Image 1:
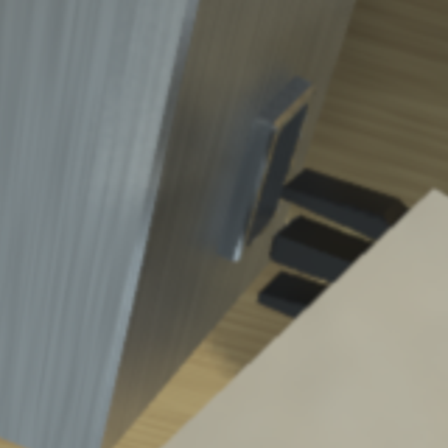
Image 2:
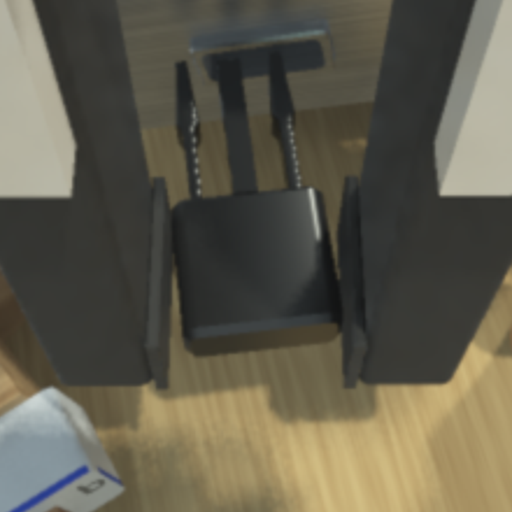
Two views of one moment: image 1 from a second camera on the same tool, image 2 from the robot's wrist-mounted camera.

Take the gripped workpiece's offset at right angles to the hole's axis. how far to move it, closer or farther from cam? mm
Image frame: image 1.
closer, 1 mm
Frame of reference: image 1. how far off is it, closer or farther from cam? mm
farther, 1 mm
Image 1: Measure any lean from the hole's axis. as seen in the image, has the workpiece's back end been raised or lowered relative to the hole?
it's been raised.
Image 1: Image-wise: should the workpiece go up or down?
Up
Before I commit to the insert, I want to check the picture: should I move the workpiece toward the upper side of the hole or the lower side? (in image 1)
Move it toward the upper side in the picture.
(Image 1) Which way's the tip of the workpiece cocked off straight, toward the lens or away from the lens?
Away
